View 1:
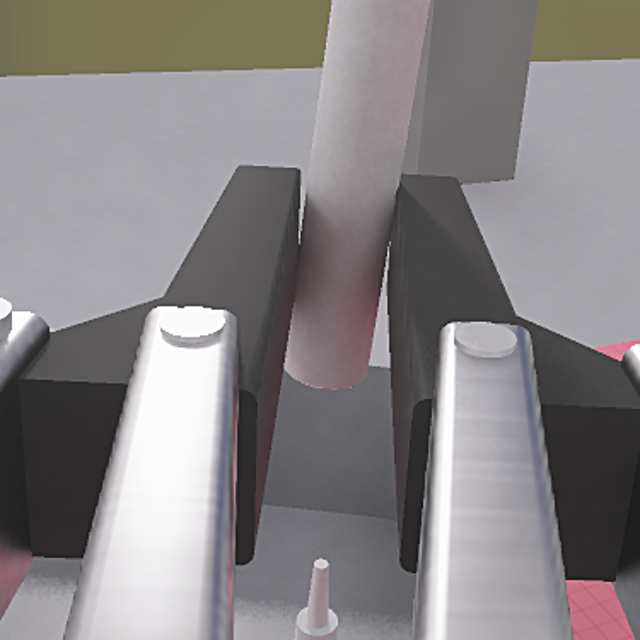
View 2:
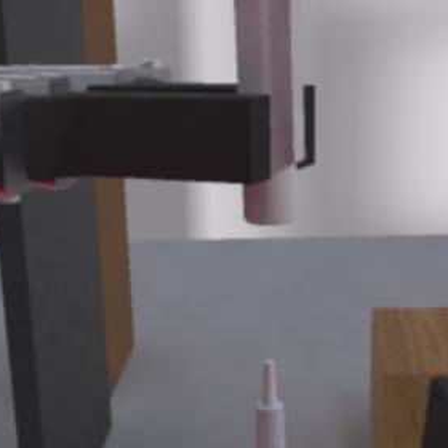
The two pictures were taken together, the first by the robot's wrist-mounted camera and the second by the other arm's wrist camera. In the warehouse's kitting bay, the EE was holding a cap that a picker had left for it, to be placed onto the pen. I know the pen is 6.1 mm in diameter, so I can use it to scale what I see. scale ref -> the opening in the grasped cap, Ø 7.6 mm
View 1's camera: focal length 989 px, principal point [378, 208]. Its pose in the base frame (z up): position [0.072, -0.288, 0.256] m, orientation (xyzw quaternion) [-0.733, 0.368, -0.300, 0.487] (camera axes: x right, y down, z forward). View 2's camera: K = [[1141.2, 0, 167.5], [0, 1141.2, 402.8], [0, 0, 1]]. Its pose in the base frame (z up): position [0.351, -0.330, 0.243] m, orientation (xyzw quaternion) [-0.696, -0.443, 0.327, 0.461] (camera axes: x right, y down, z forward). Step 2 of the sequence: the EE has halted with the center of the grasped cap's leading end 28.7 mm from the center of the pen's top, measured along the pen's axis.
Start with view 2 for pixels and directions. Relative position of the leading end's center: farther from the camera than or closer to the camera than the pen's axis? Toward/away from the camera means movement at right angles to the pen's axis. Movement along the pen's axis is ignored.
Farther

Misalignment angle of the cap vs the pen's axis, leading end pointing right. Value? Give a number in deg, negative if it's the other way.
1

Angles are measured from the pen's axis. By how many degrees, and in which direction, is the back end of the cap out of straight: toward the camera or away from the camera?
4°, toward the camera

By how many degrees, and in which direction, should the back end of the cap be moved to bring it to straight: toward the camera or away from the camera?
4°, away from the camera

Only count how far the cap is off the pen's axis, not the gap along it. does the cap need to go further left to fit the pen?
yes

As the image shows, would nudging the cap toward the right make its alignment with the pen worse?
Yes
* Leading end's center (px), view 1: [324, 368]
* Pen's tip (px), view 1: [321, 563]
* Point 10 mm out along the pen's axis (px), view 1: [326, 499]
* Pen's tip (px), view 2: [268, 361]
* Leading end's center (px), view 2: [270, 218]
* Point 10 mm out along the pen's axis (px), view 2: [268, 313]
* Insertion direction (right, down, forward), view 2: [0.05, 0.93, 0.36]
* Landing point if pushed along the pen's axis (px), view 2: [272, 359]
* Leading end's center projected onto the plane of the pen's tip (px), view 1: [311, 562]
